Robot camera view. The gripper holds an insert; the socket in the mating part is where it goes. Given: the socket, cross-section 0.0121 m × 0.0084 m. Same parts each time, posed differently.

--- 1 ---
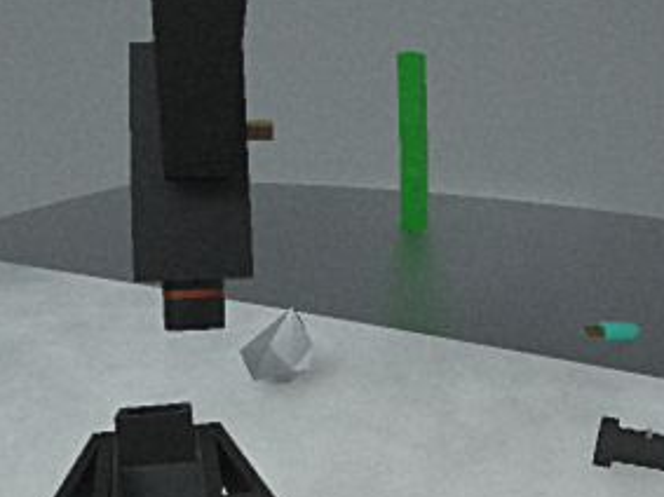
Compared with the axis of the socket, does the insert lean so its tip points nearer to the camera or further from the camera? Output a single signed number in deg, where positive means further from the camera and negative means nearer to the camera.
0
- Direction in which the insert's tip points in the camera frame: [0.04, 1.00, 0.04]

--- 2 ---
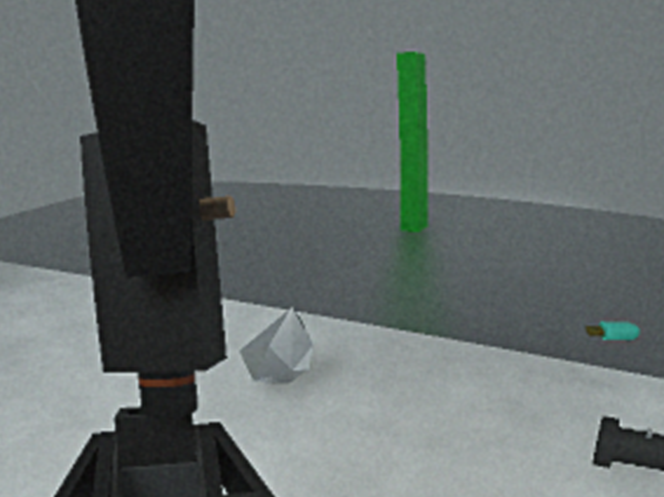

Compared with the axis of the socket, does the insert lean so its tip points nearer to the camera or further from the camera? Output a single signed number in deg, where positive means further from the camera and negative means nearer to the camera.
5
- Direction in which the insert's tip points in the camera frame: [0.09, 0.99, 0.13]
